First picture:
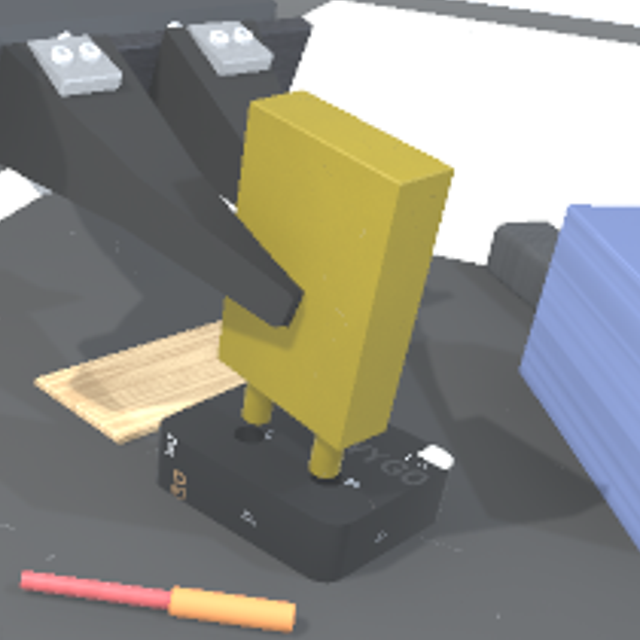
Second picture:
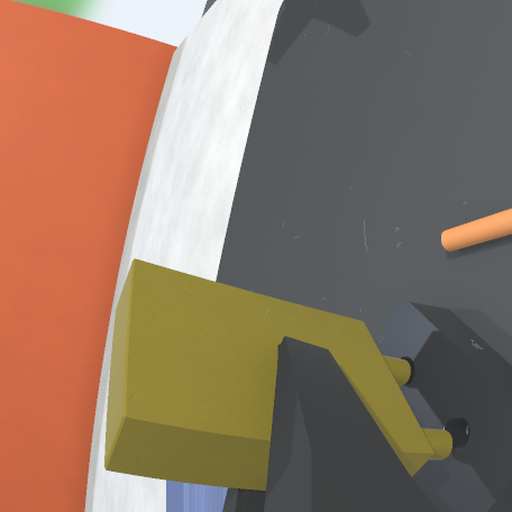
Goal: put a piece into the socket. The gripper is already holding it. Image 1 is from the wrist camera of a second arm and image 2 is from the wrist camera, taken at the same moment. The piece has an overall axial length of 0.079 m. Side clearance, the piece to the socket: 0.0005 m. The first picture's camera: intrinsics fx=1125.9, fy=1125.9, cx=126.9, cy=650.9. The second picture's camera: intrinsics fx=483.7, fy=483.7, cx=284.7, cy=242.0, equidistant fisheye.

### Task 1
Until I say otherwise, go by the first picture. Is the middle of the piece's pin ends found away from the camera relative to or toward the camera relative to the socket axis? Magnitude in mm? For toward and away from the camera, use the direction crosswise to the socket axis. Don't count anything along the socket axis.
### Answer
Away, 2 mm

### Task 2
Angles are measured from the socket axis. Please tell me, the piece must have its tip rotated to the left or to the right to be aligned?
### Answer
To the right.

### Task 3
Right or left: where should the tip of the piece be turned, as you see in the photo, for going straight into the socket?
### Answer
right

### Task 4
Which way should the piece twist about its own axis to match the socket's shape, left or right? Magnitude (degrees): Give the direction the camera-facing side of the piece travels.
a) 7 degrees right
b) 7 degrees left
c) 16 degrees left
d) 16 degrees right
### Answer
a

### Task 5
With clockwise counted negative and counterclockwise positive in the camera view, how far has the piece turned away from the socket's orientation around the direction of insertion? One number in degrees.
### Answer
-7°

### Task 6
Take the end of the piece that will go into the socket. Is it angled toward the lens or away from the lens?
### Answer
Away from the lens

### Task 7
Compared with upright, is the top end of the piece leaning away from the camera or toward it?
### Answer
toward
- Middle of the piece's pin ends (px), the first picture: (289, 443)
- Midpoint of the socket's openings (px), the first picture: (287, 455)
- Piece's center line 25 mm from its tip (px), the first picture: (305, 359)
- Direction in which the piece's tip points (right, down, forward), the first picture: [-0.05, 0.69, 0.72]
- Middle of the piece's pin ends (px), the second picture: (422, 406)
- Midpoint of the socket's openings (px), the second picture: (429, 400)
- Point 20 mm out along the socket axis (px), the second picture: (372, 399)
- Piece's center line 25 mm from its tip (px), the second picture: (346, 396)
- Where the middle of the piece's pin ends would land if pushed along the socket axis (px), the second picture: (428, 406)
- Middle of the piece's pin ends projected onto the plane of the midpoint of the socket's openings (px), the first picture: (287, 452)
